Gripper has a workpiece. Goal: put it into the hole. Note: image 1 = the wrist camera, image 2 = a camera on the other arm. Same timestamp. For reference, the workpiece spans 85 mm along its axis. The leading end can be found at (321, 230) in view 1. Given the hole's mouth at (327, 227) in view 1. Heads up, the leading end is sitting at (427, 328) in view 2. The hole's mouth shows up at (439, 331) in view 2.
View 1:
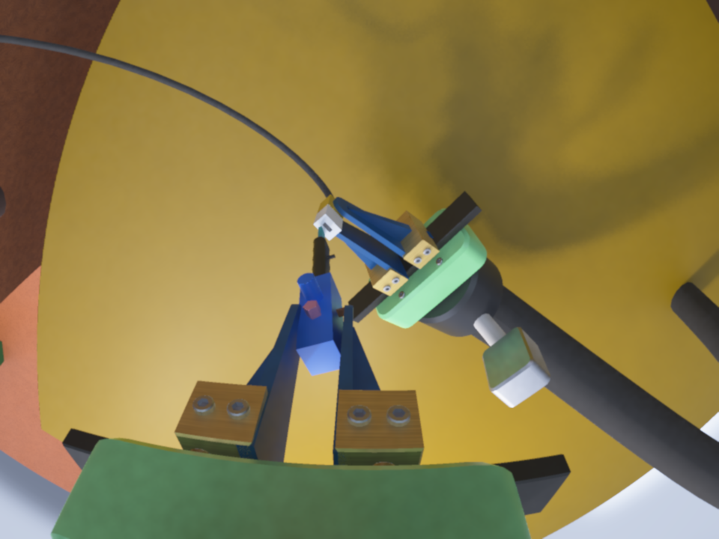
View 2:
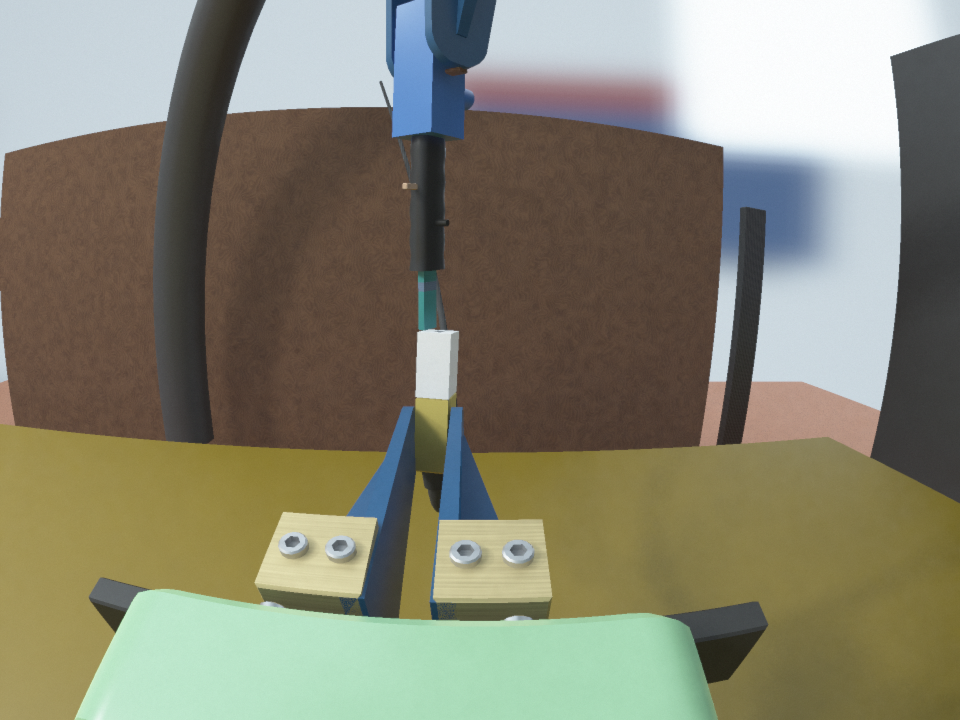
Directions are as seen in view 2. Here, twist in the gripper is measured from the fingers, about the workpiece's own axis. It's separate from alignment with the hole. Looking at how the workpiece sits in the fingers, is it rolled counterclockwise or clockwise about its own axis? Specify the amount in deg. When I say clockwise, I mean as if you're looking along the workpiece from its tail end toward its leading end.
17° counterclockwise
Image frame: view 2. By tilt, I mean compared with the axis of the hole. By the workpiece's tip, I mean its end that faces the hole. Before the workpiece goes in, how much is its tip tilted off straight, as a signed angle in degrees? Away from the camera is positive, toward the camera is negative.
+8°
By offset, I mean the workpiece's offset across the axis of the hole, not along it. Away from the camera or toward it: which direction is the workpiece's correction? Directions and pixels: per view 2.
Toward the camera.
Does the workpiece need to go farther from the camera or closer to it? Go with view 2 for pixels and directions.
Closer to the camera, by 1.4 mm.
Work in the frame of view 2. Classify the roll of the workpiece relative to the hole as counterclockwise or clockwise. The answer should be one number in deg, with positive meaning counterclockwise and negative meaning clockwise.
-25
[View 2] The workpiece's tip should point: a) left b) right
a
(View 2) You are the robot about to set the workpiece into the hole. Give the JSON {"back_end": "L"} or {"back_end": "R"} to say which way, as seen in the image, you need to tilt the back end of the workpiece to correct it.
{"back_end": "R"}
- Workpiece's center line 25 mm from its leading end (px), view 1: (321, 257)
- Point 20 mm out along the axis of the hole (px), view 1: (323, 243)
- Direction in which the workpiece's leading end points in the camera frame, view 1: [-0.08, -0.56, 0.82]
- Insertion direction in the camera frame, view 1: [0.00, -0.46, 0.89]
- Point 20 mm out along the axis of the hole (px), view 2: (442, 253)
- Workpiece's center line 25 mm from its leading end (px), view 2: (427, 231)
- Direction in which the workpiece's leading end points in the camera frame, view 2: [-0.01, 0.96, 0.26]
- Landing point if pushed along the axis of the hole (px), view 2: (427, 330)
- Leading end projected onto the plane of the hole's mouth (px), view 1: (321, 230)
